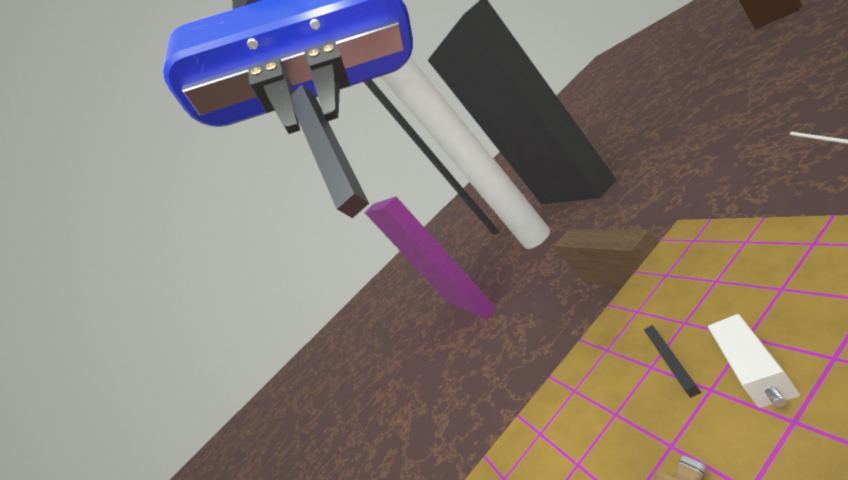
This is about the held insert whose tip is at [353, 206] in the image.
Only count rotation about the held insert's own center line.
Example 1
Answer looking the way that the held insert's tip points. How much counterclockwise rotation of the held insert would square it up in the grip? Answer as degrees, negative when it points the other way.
25
